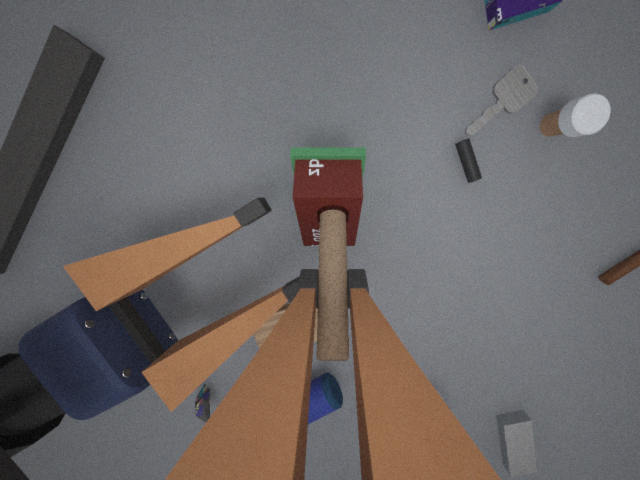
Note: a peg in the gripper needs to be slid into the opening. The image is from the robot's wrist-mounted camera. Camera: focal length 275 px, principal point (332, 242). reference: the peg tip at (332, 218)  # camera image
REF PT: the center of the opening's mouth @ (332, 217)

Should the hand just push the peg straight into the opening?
Yes. It's lined up and straight, so guide it straight in.
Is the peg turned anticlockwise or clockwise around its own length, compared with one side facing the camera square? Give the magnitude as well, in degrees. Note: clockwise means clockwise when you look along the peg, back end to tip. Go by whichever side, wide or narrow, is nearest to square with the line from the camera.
0.0 degrees
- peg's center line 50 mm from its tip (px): (332, 310)
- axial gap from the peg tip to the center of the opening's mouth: 1 mm
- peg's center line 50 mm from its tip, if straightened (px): (332, 310)
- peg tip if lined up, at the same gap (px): (332, 218)
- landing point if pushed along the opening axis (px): (332, 217)
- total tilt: 0.0 degrees
